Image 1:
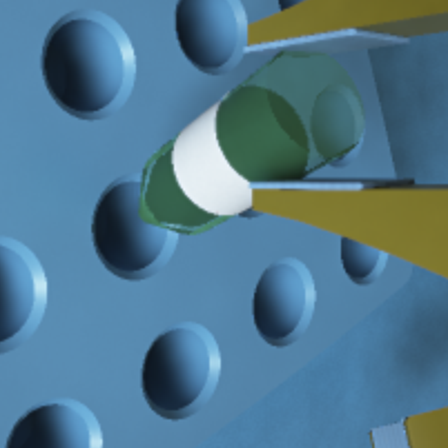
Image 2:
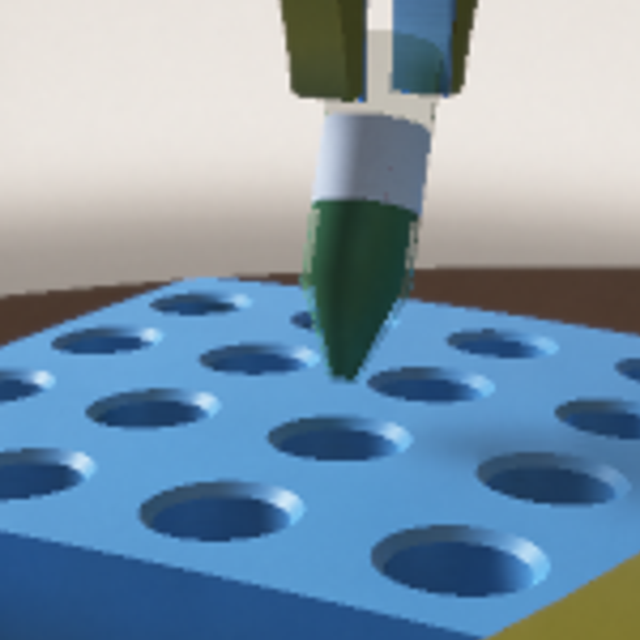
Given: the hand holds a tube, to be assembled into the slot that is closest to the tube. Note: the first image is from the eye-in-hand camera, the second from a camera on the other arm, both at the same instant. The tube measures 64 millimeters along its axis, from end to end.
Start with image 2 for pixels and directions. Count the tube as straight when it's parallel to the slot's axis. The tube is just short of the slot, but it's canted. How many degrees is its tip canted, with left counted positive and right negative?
+6.7°
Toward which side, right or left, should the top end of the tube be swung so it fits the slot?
left
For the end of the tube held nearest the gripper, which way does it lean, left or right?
right
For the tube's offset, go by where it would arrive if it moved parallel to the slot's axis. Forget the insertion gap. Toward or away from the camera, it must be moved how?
Toward the camera
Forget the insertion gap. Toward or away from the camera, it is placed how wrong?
Too far away from the camera
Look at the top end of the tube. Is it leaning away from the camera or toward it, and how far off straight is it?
Away from the camera, 20.6 degrees
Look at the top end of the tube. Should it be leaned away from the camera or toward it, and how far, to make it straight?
Toward the camera, 20.6 degrees
